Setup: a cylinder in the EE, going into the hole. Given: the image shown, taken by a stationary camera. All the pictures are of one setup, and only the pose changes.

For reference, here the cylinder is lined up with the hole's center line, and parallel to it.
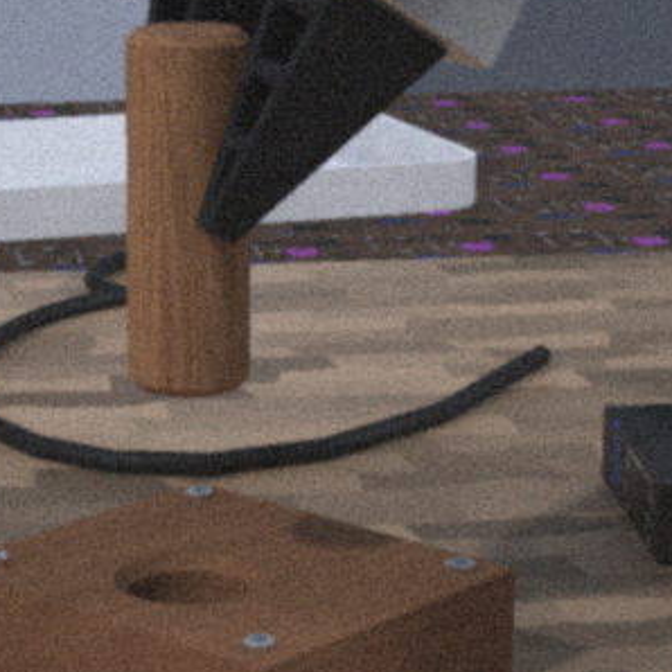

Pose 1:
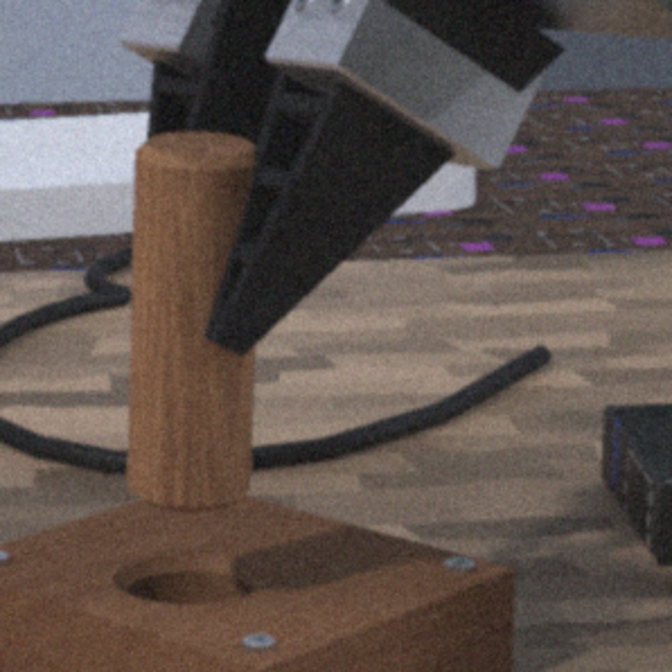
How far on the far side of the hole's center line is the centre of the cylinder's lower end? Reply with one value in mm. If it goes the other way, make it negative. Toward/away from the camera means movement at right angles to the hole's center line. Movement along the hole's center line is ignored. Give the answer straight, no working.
-7.8
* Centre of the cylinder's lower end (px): x=188, y=493
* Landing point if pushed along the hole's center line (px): x=188, y=597

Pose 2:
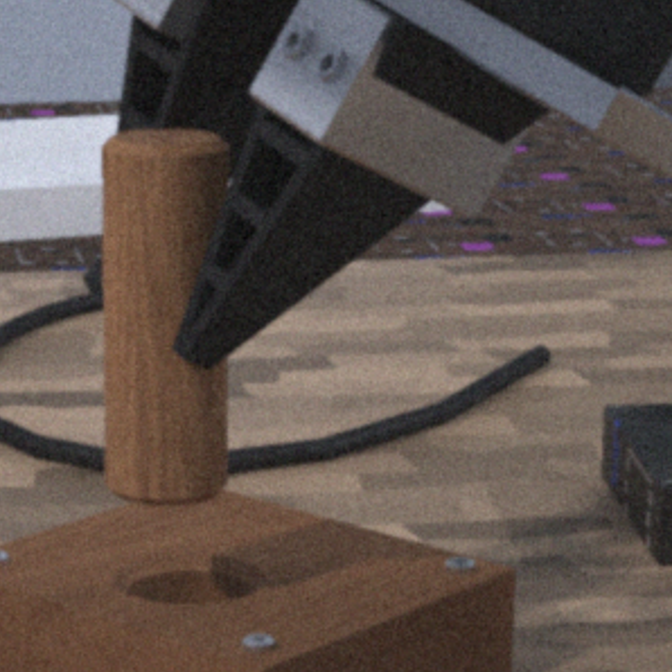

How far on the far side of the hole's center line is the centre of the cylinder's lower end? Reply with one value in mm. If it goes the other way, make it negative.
-7.2
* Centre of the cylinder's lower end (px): x=166, y=491
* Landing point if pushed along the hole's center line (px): x=167, y=596

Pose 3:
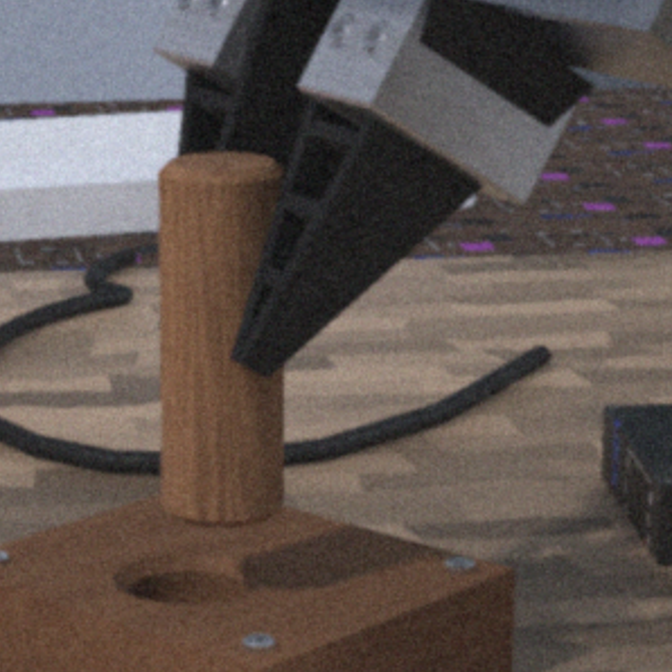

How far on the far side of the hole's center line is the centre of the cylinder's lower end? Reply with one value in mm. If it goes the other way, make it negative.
-5.6
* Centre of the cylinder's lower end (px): x=222, y=512
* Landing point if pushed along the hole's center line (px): x=222, y=591

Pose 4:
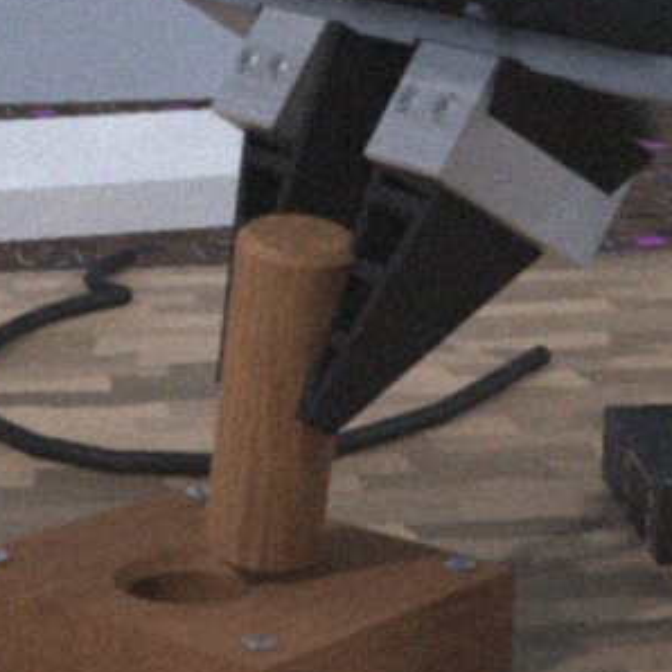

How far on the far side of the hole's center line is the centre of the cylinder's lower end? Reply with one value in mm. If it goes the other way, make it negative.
4.2
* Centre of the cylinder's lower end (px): x=260, y=551
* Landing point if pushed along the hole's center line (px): x=260, y=568

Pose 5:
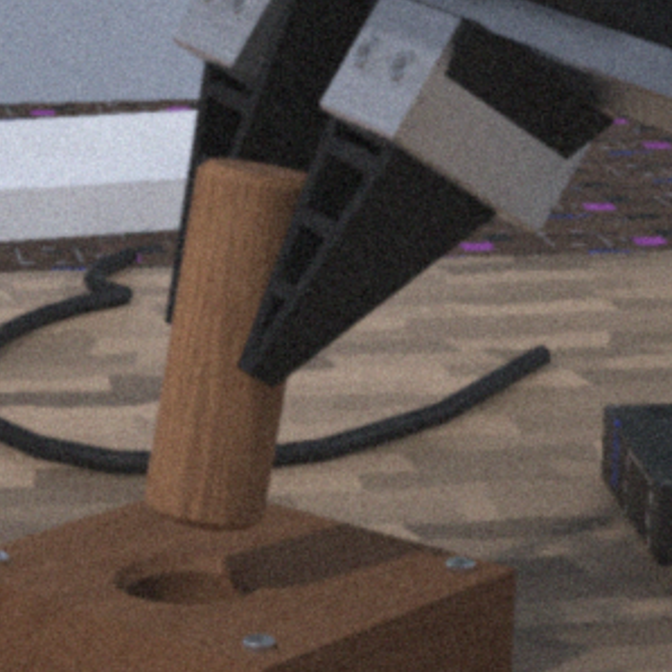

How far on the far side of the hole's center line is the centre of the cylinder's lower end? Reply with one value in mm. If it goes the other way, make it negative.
-4.5
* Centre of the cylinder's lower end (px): x=201, y=516
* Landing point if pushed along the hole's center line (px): x=202, y=589

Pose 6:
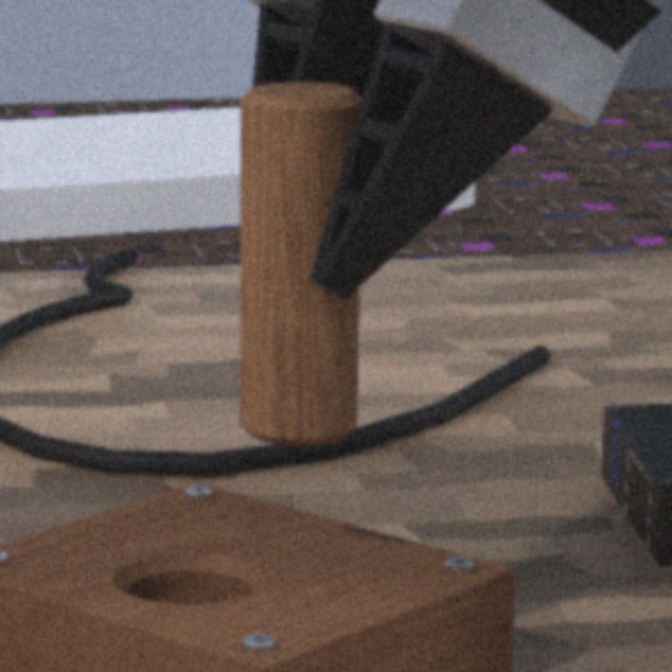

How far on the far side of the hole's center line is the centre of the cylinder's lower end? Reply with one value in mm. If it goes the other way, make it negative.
9.6
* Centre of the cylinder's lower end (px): x=298, y=431
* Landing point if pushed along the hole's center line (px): x=297, y=556
